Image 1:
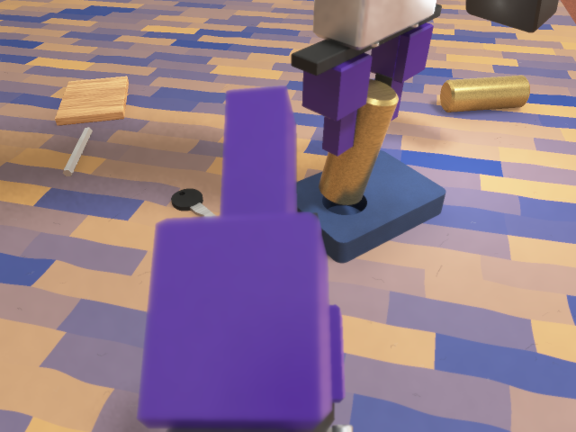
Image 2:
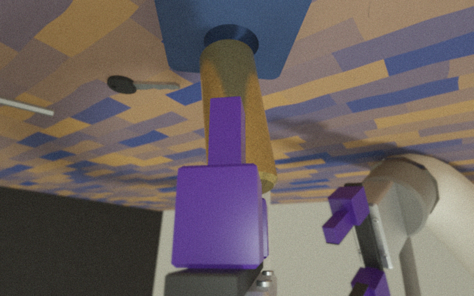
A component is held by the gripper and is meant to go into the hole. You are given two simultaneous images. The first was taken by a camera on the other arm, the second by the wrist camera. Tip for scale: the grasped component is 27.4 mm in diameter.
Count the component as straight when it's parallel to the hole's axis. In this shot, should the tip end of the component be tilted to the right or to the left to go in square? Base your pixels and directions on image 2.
It should be tilted to the right.

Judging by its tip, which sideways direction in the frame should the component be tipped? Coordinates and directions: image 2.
Right

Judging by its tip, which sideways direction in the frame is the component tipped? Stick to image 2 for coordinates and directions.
Left

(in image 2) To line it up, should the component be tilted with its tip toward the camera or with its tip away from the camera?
Tilt it 8.1° with its tip toward the camera.

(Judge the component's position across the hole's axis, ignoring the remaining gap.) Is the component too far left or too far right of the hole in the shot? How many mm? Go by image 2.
Left, 2.0 mm

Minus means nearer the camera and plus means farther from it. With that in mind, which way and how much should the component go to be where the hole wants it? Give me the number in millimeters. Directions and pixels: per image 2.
-2.5 mm

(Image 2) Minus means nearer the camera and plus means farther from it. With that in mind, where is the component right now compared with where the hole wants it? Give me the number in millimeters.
+2.5 mm
